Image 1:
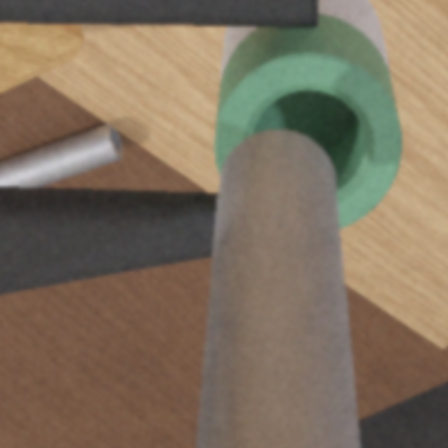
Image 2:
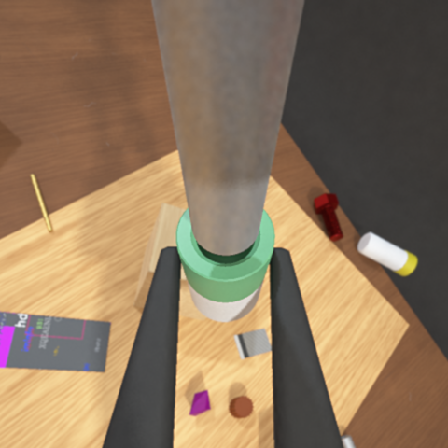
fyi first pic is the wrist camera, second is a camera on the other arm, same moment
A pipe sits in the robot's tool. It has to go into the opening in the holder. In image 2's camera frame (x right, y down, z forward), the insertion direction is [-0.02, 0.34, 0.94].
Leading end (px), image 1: (277, 186)
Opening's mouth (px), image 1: (308, 149)
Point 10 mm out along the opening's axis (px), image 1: (309, 180)
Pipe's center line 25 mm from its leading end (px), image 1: (277, 282)
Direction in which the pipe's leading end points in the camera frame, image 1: [0.00, -0.58, 0.82]
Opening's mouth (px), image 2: (225, 234)
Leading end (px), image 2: (225, 224)
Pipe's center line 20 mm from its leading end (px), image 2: (226, 158)
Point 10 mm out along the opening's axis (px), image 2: (225, 212)
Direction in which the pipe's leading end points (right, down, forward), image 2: [-0.02, 0.34, 0.94]
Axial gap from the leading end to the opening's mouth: 11.8 mm
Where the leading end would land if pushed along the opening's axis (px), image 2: (225, 248)
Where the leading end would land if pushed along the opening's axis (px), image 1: (277, 149)
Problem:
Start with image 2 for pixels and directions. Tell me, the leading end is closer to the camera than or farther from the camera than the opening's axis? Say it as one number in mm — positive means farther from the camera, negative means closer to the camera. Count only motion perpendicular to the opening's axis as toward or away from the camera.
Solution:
-3.8
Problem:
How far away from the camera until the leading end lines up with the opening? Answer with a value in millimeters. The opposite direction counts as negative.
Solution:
3.8
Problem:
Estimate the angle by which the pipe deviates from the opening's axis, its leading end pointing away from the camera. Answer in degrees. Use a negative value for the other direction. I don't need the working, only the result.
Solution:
0
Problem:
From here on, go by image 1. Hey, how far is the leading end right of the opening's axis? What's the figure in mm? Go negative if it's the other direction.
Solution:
-3.8
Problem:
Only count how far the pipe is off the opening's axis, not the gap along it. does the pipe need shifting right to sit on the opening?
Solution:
yes
